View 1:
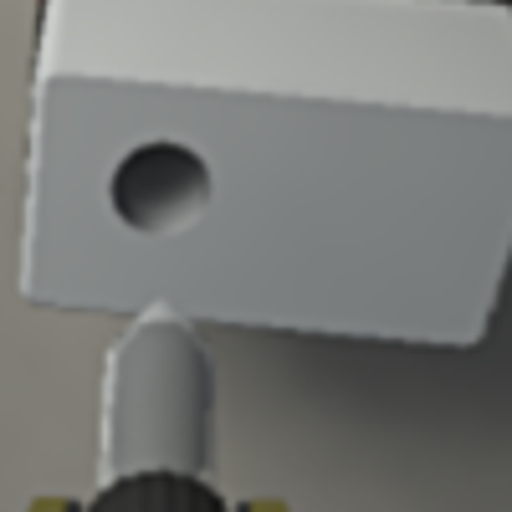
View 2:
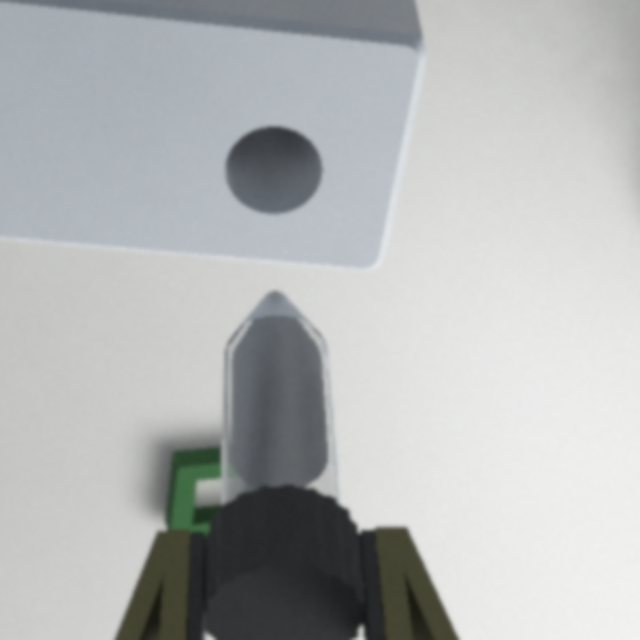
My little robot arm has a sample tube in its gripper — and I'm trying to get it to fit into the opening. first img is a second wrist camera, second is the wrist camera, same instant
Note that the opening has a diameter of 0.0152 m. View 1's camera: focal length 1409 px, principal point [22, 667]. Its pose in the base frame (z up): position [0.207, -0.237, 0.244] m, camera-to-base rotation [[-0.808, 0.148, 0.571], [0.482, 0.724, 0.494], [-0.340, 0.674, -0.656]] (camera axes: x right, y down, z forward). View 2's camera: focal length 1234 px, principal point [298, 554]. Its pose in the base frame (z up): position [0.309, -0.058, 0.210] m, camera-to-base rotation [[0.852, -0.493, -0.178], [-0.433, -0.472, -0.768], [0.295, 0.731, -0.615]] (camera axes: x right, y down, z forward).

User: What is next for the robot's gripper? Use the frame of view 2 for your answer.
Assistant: It's lined up and straight, so slide it straight in.
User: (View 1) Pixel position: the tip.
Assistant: [161, 311]
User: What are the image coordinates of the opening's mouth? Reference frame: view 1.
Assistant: [160, 189]
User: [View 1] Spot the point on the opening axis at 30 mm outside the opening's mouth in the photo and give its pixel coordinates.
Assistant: [158, 298]
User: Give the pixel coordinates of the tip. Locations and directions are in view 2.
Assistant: [275, 300]
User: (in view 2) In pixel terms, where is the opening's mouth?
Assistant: [273, 171]
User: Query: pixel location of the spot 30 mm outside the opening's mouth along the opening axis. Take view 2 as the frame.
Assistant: [277, 287]
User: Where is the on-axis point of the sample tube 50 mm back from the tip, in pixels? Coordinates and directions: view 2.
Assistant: [283, 577]
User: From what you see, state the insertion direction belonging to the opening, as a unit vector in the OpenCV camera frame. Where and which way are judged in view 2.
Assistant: [-0.03, -0.74, 0.67]
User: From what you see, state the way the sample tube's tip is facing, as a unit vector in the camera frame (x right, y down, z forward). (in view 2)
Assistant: [-0.03, -0.74, 0.67]
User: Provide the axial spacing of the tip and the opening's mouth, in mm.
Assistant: 33.1 mm
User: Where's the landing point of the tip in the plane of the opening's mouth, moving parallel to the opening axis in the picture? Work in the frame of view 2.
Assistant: [271, 171]
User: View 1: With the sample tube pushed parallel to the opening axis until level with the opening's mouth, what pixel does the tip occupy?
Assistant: [163, 190]
